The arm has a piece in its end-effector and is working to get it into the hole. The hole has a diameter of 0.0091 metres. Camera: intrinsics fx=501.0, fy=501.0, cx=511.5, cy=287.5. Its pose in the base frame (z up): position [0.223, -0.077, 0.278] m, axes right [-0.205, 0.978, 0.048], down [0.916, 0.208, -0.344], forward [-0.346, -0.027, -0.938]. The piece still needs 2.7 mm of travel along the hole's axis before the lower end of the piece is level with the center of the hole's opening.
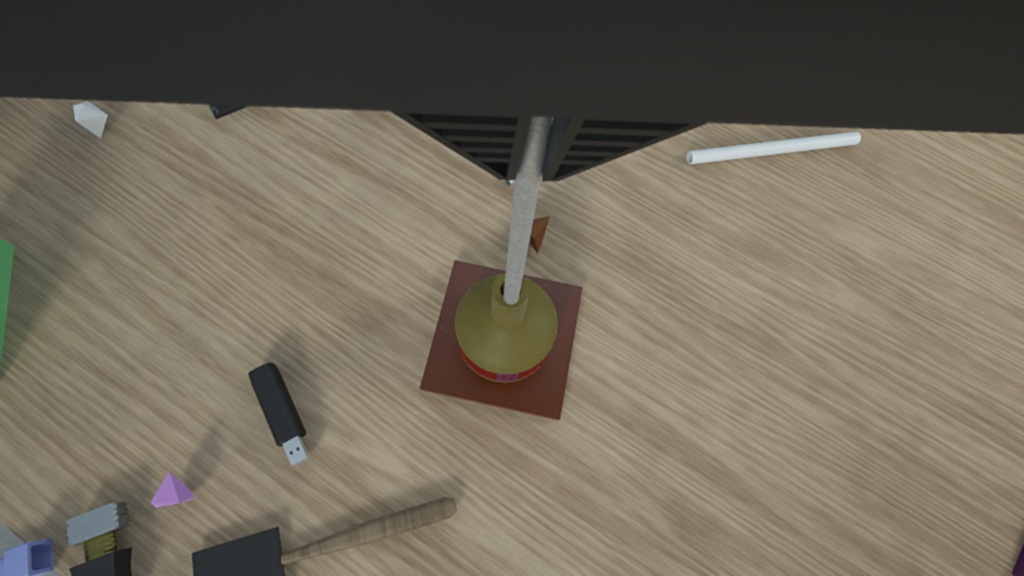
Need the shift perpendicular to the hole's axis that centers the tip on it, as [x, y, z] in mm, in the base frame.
[-4.2, -0.9, 0.0]
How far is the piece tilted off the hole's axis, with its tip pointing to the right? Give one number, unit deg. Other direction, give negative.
0
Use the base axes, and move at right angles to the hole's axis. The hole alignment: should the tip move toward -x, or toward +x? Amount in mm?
-x, 4.2 mm
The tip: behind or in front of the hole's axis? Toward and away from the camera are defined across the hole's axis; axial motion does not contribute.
in front
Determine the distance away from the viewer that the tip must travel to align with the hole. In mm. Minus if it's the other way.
4.2
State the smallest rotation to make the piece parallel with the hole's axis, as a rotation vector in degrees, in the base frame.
[0, 0, 0]
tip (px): [511, 297]
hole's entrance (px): [510, 289]
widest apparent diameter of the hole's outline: 22 px
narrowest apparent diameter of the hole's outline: 20 px
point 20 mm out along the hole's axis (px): [513, 271]
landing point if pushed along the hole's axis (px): [510, 299]
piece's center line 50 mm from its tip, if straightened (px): [518, 245]
